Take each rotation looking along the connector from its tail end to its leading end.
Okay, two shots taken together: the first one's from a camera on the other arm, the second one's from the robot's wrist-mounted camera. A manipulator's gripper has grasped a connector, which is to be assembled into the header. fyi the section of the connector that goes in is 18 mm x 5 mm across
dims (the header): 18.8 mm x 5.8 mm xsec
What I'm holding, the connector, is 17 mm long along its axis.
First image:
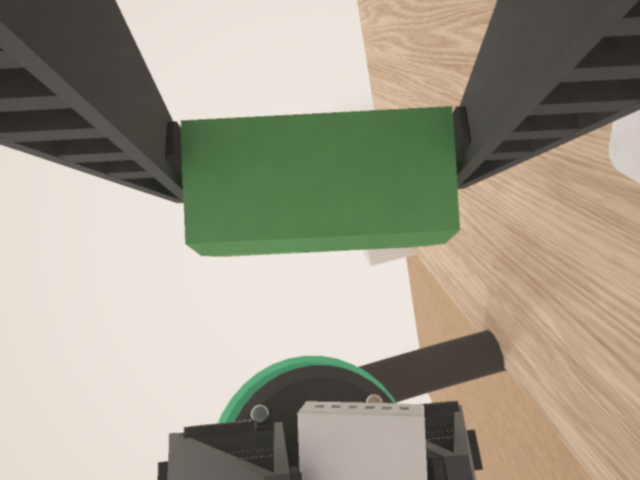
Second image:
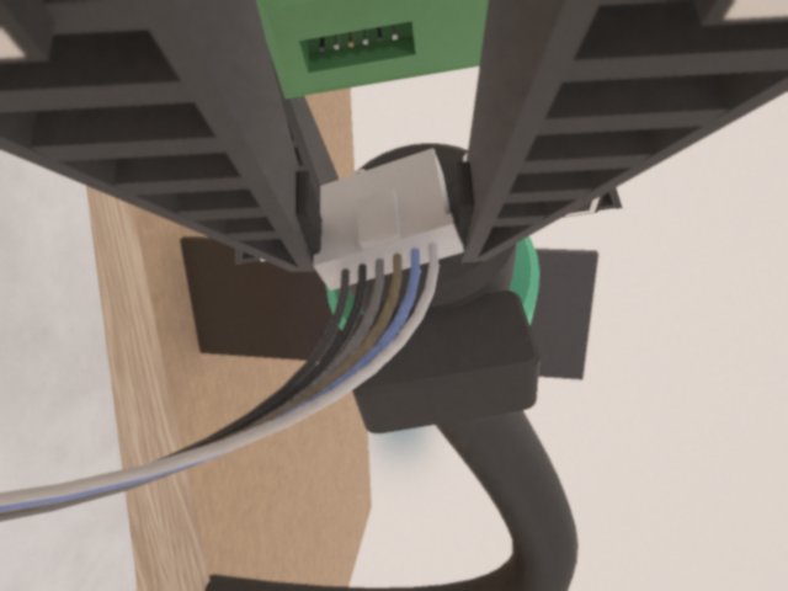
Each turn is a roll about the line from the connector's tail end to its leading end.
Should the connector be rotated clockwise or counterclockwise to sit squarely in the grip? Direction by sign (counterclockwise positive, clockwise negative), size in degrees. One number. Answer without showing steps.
-18
